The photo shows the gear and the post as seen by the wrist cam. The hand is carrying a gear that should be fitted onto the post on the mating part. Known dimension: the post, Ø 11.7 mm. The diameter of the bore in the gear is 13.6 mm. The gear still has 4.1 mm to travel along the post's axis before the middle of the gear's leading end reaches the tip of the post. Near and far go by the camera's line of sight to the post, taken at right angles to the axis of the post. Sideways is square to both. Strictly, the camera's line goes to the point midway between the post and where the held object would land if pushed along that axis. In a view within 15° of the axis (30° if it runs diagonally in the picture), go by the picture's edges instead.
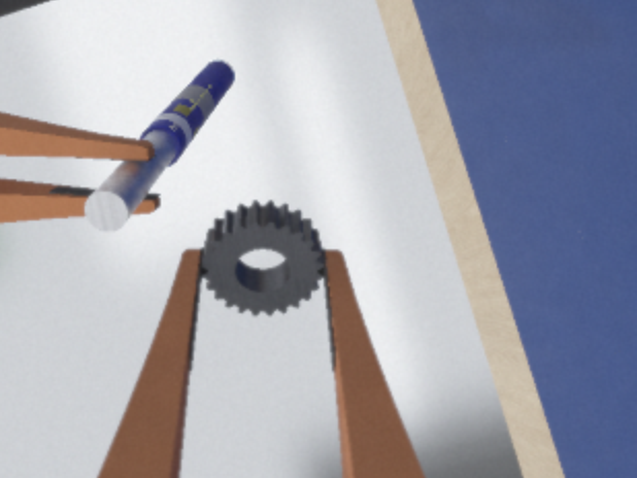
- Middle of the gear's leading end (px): (262, 247)
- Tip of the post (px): (106, 211)
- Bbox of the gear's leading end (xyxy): [210, 204, 315, 287]
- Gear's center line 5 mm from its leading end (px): (262, 260)
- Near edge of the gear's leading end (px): (288, 210)
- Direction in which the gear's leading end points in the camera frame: [0.01, -0.57, 0.82]
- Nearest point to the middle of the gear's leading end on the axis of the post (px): (101, 218)
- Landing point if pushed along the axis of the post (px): (264, 241)
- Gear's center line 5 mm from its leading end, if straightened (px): (260, 256)
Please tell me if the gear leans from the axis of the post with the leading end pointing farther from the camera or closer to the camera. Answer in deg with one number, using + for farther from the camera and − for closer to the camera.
-8
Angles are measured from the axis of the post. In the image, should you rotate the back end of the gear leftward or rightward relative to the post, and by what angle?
Leftward, 12°
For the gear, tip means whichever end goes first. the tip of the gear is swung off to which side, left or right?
left
